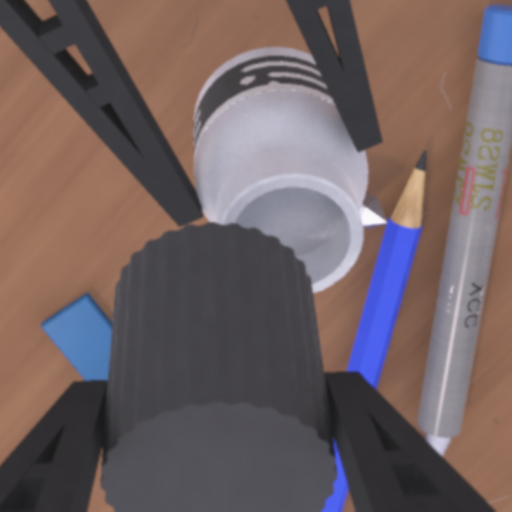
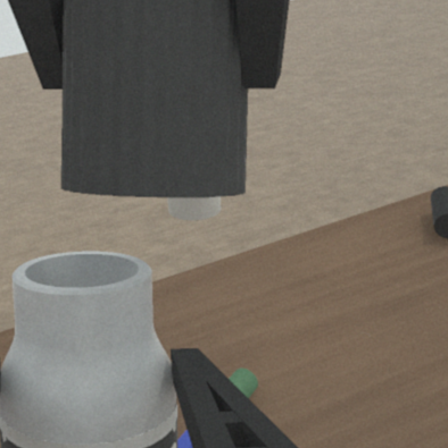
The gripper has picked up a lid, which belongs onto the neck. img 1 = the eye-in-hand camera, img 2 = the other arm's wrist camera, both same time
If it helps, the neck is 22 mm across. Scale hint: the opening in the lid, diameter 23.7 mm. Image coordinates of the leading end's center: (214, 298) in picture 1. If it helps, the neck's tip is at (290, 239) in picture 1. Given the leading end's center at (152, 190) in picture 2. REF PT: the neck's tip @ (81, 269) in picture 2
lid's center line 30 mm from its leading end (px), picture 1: (219, 478)
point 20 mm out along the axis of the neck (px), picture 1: (303, 320)
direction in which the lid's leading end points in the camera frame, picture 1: [-0.04, -0.59, 0.81]
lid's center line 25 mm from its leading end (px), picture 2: (155, 23)
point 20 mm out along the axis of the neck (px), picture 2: (76, 144)
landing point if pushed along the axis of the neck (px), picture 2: (154, 274)
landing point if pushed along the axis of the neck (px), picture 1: (212, 246)
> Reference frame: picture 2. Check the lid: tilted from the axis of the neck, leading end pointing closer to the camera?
yes
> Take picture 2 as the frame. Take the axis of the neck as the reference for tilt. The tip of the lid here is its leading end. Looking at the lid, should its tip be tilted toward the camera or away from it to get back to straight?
away
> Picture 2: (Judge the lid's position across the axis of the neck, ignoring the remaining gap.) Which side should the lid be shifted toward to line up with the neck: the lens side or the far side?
the far side
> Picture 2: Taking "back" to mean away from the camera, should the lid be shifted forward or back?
back
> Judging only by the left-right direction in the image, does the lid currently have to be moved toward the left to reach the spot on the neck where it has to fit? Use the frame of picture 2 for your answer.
Yes
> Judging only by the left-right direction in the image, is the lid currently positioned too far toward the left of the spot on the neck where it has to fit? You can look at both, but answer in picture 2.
No
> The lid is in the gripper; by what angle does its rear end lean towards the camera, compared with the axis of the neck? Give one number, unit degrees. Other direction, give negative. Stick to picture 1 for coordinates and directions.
-8
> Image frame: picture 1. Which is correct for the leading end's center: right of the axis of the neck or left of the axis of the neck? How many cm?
left, 1.2 cm
